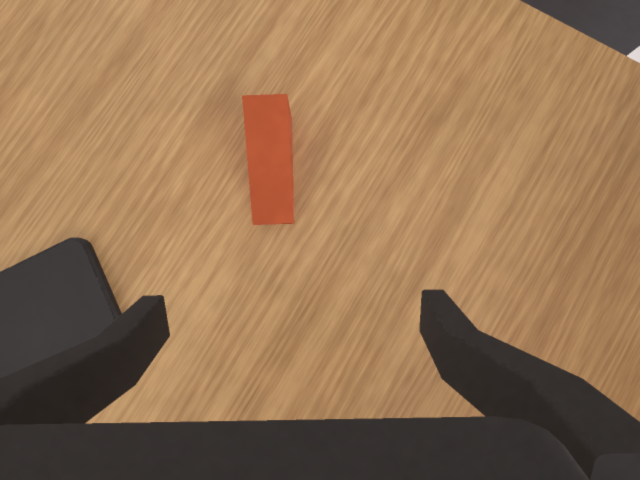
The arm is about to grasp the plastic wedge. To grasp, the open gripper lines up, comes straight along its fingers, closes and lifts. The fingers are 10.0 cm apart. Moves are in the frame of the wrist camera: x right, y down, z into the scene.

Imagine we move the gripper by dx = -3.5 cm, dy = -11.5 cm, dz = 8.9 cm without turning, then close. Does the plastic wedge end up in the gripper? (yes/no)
yes
